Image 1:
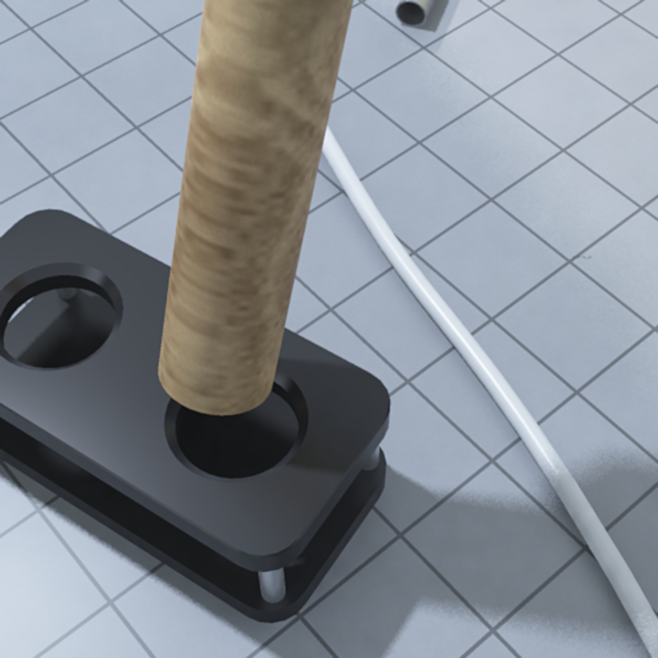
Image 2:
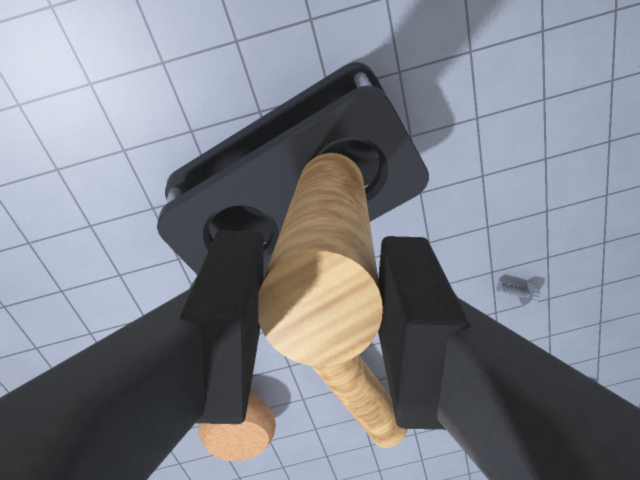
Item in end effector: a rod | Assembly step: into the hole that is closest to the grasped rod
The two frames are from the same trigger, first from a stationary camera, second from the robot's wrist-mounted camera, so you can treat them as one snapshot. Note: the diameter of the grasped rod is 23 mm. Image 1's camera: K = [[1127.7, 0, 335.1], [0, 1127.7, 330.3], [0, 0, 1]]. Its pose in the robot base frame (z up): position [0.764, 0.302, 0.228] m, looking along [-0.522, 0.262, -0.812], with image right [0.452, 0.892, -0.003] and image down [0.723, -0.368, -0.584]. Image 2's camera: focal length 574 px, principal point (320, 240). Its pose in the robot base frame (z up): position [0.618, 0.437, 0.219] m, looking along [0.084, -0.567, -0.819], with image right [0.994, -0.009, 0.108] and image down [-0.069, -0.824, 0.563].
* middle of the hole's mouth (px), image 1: (236, 418)
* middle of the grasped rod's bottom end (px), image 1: (216, 374)
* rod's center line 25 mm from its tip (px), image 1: (232, 276)
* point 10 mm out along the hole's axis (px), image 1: (232, 391)
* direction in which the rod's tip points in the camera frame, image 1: [-0.19, 0.76, 0.62]
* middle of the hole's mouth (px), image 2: (349, 173)
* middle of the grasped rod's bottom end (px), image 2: (331, 185)
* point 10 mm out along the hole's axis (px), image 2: (353, 187)
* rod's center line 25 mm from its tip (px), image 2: (329, 202)
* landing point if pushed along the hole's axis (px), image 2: (329, 176)
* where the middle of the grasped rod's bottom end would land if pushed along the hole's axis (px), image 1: (218, 392)
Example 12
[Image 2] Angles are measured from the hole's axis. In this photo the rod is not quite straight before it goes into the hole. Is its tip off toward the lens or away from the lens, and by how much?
Away from the lens, 18°
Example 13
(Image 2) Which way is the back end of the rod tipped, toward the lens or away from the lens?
Toward the lens
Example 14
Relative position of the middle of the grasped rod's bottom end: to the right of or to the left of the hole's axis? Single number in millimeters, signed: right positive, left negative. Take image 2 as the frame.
-7
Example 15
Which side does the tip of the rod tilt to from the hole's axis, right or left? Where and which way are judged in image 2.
right
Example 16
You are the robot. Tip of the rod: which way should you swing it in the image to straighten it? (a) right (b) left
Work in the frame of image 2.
b
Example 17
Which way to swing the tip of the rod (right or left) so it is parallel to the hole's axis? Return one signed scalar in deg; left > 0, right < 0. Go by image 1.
-14
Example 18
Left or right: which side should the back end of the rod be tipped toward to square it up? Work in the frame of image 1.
Left
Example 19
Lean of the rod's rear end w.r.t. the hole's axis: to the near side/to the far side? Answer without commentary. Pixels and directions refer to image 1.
far side
